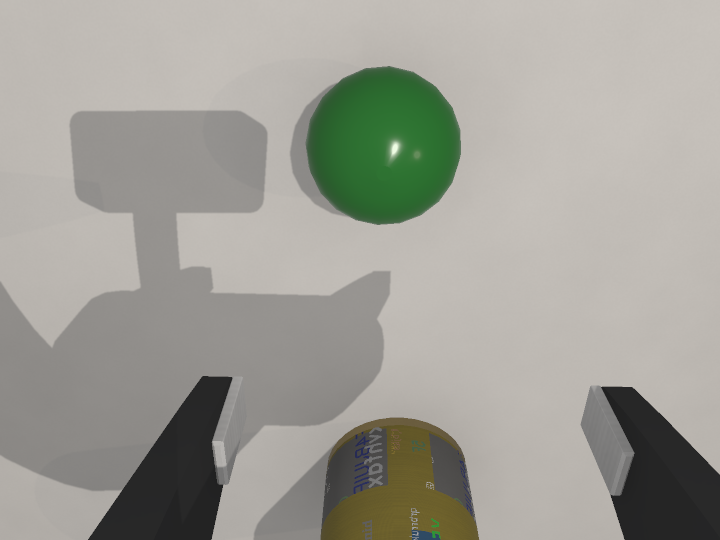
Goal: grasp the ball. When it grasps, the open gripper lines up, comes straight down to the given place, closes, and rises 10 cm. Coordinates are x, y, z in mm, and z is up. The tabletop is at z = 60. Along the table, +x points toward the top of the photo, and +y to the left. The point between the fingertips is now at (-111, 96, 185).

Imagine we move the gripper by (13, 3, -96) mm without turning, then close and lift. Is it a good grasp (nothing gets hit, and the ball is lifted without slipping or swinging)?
Yes.

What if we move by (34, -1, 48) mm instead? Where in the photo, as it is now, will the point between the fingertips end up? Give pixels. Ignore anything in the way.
(481, 475)

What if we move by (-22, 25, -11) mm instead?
(286, 446)

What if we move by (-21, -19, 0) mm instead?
(507, 487)

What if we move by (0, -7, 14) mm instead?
(466, 458)

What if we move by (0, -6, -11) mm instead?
(443, 362)

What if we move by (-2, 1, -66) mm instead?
(396, 244)

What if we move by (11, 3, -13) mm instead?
(395, 310)

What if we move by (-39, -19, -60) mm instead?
(462, 367)
